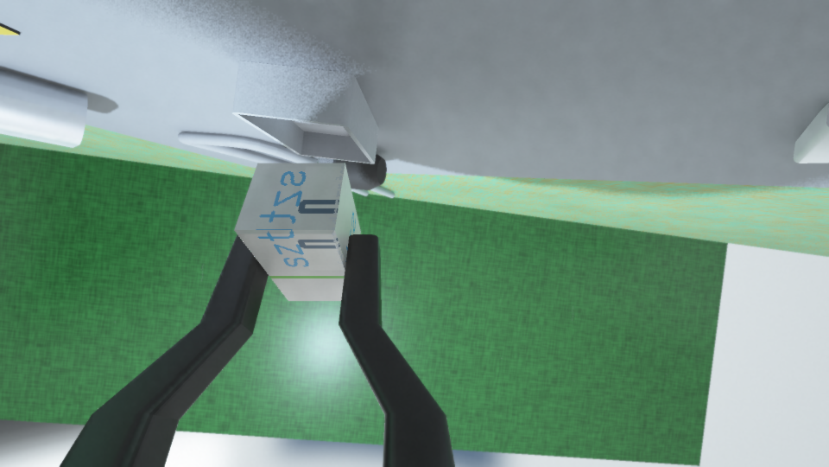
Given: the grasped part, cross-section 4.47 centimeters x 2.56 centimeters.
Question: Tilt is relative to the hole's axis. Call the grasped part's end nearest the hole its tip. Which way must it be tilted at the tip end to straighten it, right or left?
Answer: left
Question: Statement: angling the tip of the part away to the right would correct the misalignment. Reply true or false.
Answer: false
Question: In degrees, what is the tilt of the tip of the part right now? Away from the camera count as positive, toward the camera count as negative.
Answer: +34.3°
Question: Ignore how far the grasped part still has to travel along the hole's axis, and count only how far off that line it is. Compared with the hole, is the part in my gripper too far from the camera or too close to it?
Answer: It's too close to the camera.
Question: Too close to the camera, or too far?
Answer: Too close.
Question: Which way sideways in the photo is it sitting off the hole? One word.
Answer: right
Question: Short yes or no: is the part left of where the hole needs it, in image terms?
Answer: No
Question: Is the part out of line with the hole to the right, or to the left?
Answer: right
